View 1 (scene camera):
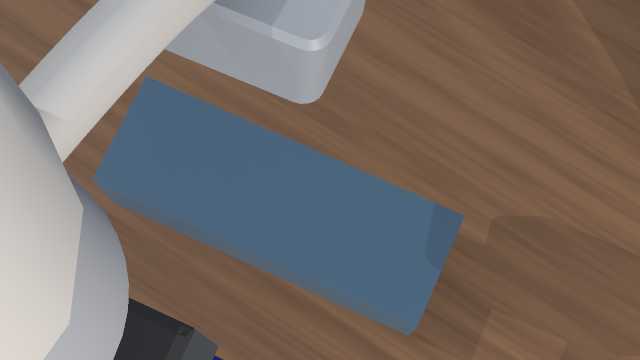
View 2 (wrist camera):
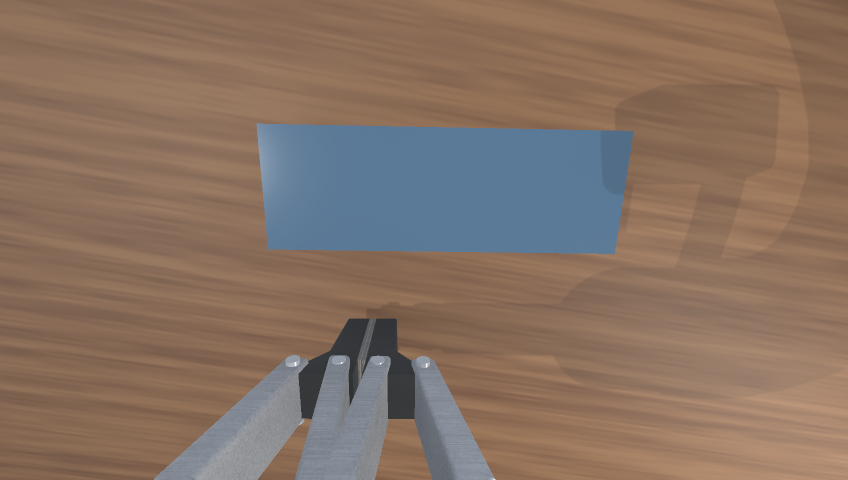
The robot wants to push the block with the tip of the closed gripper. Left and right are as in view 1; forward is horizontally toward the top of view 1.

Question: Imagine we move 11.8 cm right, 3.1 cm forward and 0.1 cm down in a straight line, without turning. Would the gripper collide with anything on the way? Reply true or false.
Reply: true
